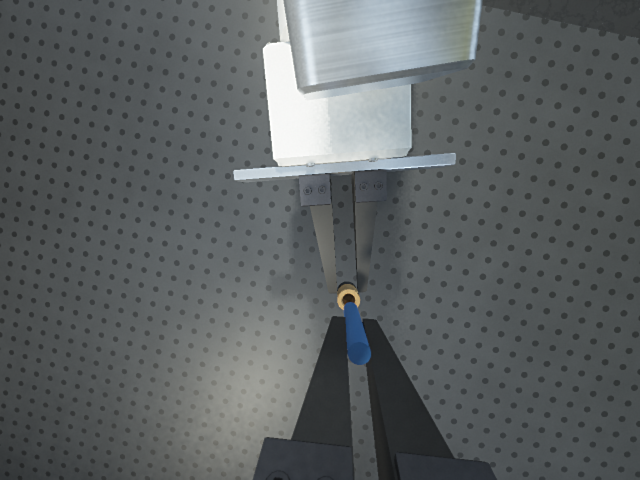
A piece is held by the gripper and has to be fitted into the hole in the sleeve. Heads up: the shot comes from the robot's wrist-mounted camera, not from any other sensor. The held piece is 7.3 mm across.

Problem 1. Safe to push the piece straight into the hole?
Yes. It's lined up and straight, so guide it straight in.
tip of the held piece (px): (350, 309)
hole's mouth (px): (348, 300)
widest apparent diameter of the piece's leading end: 15 px
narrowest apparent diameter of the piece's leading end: 14 px
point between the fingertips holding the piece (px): (353, 321)
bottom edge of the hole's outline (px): (348, 306)
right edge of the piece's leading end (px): (357, 309)
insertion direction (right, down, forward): [0.07, -0.02, 1.00]
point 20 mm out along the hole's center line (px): (350, 310)
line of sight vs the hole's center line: 15°
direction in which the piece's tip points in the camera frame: [0.07, -0.02, 1.00]
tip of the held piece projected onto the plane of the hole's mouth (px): (348, 300)
